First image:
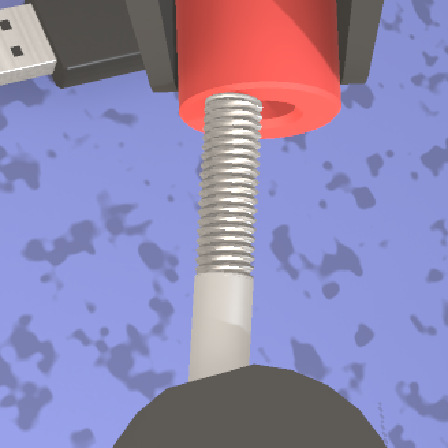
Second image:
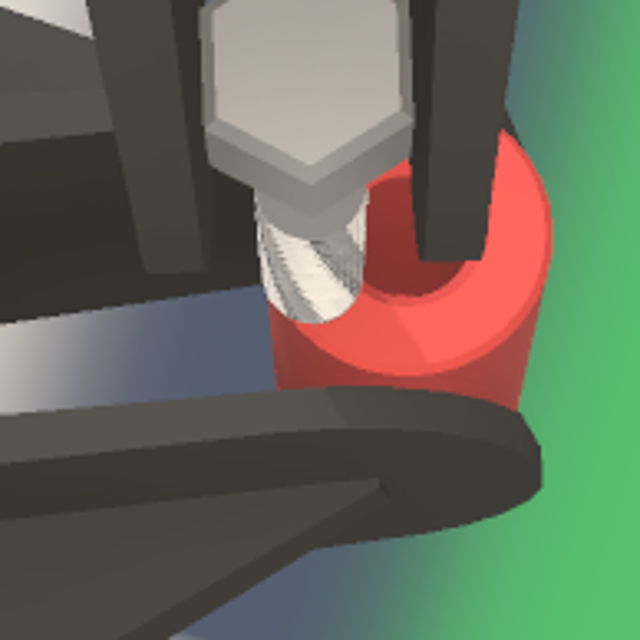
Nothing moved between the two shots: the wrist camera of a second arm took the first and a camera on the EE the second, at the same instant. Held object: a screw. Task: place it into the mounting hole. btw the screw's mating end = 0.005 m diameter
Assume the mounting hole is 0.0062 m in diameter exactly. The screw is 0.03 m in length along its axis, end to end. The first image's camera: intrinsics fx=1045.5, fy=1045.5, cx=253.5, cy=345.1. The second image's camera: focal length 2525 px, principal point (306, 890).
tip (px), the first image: (233, 101)
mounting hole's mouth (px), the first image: (260, 115)
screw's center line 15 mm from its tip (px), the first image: (224, 278)
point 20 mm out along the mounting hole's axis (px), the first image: (268, 340)
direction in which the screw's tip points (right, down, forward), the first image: [0.05, -0.99, 0.11]
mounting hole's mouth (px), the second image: (407, 231)
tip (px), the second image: (313, 276)
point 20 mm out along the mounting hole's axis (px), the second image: (419, 53)
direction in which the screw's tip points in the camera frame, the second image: [0.01, 0.02, 1.00]
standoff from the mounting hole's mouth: 0.3 mm
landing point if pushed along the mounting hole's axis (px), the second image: (313, 278)
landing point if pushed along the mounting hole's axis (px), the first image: (233, 97)

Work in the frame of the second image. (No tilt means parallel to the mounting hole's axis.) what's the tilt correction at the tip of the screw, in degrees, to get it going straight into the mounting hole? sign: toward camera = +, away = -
+5°

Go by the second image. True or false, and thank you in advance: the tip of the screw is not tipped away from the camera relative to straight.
False

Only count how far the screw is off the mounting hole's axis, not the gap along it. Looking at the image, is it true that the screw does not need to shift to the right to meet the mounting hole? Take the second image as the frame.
No

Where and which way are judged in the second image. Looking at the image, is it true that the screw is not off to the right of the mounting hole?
Yes

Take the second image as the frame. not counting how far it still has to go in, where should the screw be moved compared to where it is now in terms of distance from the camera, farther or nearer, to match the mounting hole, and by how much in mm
farther, 2.4 mm

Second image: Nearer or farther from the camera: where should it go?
farther

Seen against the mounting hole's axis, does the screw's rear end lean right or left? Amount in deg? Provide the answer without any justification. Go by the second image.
0°
